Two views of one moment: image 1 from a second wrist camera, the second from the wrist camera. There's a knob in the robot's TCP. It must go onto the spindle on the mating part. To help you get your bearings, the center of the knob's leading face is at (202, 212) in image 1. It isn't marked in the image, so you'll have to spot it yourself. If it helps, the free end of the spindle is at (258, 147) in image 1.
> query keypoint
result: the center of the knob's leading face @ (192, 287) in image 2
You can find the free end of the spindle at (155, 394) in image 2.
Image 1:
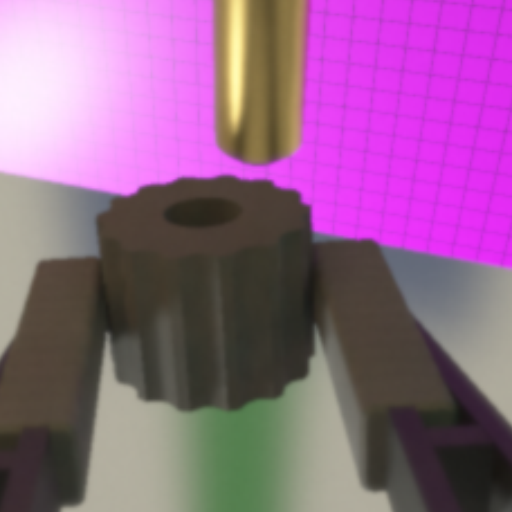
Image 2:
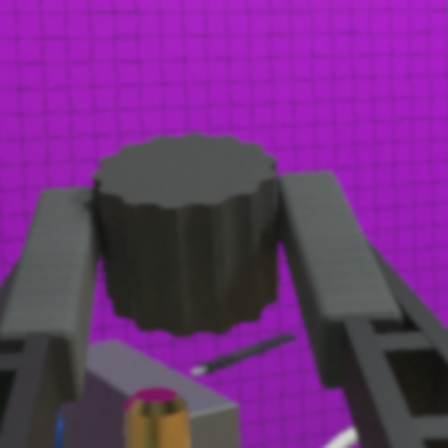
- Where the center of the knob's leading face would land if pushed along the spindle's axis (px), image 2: (196, 379)
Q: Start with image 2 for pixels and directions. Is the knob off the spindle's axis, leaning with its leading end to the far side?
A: Yes
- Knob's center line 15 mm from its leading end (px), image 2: (186, 192)
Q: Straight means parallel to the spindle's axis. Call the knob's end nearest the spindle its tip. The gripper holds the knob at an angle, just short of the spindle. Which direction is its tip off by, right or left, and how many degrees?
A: Right, 2 degrees
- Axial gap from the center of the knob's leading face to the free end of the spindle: 13.5 mm
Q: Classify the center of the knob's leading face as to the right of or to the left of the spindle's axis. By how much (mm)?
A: Right, 5.7 mm
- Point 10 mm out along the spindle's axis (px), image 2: (152, 322)
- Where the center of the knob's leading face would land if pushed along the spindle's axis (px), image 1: (200, 117)
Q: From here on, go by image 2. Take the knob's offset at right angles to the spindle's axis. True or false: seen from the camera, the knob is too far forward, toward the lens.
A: False
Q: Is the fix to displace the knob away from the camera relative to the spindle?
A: No
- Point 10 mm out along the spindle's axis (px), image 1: (256, 221)
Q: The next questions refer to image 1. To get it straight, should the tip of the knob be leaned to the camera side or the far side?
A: Lean it 19° to the camera side.
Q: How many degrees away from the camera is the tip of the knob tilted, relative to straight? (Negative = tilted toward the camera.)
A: 19°
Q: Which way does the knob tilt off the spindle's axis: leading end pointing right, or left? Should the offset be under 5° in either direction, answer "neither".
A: neither
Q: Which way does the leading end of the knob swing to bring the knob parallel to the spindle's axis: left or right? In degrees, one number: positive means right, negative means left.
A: 3
